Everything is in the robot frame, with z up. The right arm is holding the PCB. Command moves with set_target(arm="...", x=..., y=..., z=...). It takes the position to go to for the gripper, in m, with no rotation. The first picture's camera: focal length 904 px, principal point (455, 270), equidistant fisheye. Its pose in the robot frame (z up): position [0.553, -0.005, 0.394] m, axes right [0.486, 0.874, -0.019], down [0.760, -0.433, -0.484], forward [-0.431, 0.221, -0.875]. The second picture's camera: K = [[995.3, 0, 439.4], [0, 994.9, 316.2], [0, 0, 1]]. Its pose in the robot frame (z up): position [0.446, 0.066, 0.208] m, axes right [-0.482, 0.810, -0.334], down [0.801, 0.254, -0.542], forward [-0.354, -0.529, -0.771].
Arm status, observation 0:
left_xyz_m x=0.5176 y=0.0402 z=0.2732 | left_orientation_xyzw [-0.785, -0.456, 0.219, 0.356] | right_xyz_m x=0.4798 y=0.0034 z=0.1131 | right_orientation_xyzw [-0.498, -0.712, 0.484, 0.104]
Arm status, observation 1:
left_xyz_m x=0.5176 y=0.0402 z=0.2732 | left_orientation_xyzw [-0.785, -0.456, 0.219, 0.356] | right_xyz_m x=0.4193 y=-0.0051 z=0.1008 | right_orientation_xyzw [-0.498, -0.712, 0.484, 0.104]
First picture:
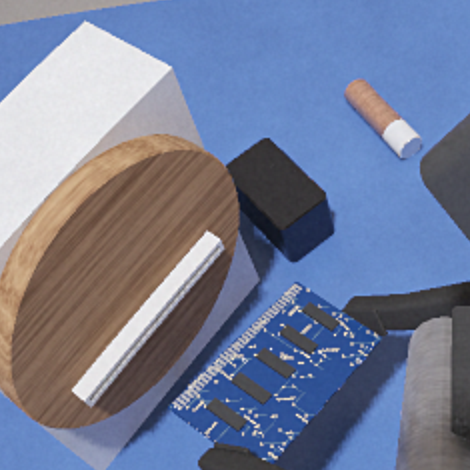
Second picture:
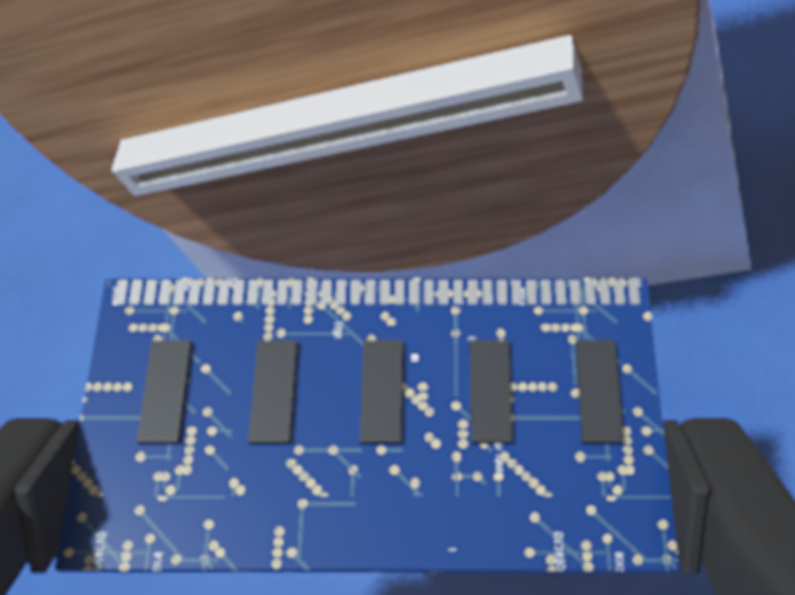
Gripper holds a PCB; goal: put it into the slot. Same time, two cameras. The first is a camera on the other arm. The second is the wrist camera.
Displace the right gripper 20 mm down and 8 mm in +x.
set_target(arm="right", x=0.4273, y=-0.0051, z=0.0808)

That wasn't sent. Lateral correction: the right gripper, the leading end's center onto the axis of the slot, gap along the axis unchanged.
set_target(arm="right", x=0.4244, y=-0.0150, z=0.0997)
